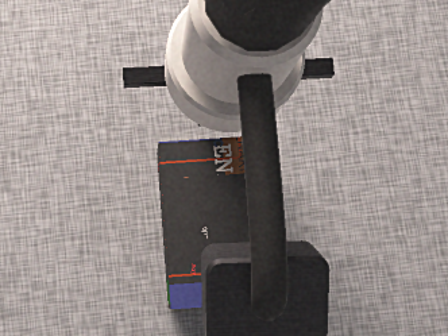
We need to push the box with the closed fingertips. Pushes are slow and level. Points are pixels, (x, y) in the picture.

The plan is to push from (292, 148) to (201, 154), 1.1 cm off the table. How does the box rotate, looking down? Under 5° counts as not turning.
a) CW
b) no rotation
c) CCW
c
